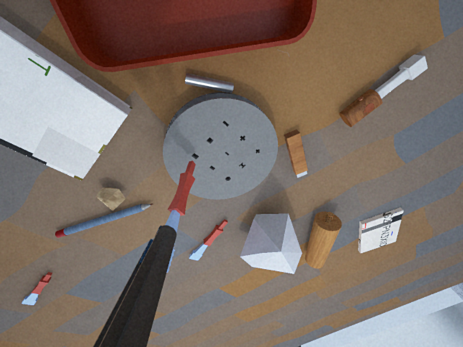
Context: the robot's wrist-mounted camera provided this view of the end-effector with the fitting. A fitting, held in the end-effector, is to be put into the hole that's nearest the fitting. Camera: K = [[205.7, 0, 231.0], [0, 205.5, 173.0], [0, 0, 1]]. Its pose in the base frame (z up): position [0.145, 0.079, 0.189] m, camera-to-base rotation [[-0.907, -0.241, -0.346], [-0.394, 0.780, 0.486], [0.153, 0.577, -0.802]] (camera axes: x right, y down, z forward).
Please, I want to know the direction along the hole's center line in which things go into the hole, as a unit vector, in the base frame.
[0.00, 0.00, -1.00]

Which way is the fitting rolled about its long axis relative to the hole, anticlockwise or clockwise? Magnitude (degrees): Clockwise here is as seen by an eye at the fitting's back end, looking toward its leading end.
Unclear from this view: probably between 54° clockwise and 8° clockwise. I'd look again from closer, or from another side.

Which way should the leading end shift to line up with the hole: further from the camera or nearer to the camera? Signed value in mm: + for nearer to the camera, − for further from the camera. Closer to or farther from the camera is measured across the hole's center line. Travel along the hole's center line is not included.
1

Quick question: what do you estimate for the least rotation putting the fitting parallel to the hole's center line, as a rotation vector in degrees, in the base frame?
[19, -8, 0]

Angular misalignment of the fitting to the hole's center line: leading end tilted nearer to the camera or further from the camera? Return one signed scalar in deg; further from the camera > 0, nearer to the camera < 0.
-16

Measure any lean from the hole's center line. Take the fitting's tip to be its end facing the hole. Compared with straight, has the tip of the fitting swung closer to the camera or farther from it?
closer

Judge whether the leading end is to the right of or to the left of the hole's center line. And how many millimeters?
2 mm left

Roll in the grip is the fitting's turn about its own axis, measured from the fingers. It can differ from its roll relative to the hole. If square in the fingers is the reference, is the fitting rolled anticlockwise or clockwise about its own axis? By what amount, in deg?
Unclear from this view: probably between 37° clockwise and 9° anticlockwise. I'd look again from closer, or from another side.

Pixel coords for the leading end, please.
(192, 162)

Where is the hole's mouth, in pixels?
(195, 156)

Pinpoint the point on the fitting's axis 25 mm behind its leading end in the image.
(184, 188)

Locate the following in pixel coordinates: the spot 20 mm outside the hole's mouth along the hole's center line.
(195, 169)

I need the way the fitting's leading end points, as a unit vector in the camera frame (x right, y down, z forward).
[0.12, -0.76, 0.64]

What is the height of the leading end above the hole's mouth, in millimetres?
9

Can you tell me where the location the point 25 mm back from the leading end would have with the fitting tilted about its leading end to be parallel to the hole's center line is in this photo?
(192, 181)

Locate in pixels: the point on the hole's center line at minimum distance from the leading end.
(195, 162)

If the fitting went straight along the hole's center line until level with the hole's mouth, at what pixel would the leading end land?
(192, 156)
